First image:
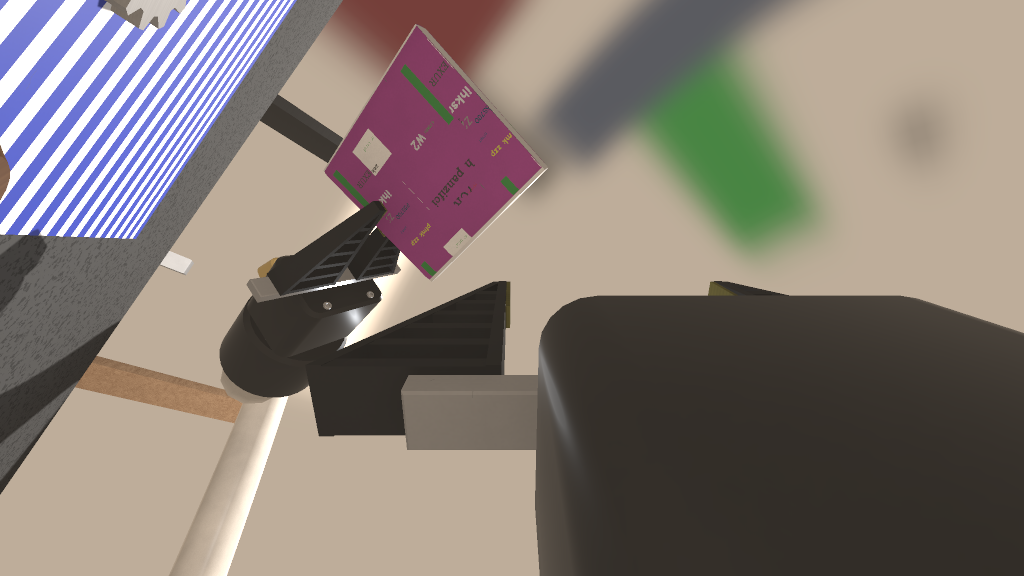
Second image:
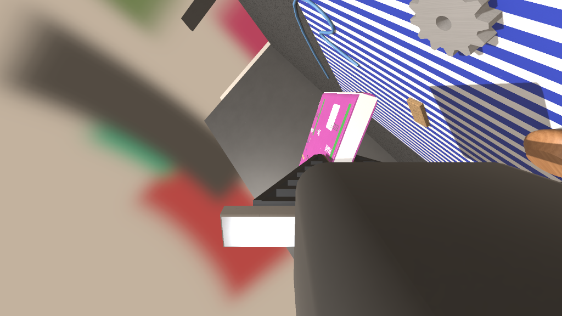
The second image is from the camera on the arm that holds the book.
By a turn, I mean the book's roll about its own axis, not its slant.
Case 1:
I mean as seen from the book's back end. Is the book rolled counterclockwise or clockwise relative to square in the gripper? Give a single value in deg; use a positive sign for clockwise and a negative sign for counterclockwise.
16
